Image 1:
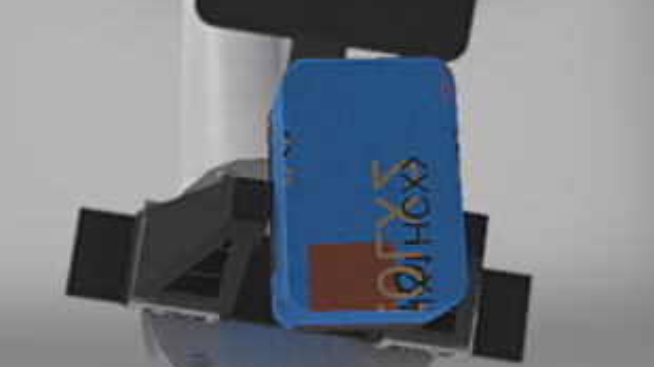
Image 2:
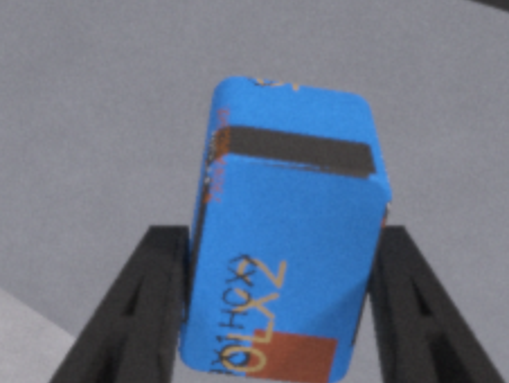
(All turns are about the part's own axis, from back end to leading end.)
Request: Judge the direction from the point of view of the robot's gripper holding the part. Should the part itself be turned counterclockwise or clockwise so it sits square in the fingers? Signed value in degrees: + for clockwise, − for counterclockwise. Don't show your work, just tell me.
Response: -10

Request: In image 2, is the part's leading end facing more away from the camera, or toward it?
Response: away

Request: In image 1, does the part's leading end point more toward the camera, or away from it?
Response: toward

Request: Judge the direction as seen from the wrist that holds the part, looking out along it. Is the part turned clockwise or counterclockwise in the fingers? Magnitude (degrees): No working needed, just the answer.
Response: clockwise, 10°

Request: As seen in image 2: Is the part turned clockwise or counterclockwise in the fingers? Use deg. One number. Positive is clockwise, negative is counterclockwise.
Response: +10

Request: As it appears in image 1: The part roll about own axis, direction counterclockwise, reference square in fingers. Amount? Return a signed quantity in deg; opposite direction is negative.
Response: +10
